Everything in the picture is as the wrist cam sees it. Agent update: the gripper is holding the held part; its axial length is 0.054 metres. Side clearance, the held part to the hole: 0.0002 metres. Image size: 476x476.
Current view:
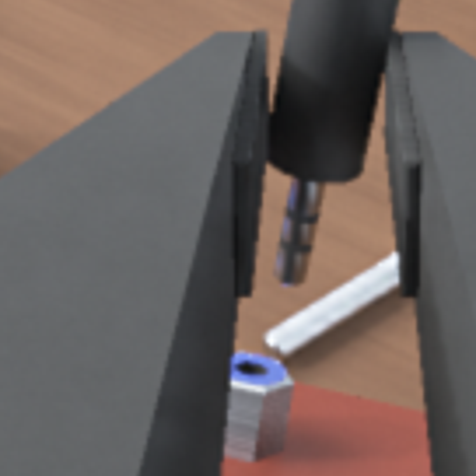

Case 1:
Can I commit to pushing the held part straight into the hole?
No. Tilt the held part's back end 8° away from the camera, pivoting on its tip. Shift the held part 2 mm left and 6 mm away from the camera. Then guide it straight in.
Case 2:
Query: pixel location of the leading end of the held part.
(288, 280)
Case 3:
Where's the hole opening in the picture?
(251, 369)
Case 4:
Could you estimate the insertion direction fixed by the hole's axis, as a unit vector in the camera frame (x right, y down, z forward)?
[-0.16, 0.96, 0.23]
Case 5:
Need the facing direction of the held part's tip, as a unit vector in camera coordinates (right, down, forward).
[-0.18, 0.91, 0.36]
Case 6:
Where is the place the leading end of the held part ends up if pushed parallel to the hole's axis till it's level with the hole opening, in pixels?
(269, 396)
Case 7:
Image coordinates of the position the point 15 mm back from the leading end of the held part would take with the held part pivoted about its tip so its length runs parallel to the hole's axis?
(310, 143)
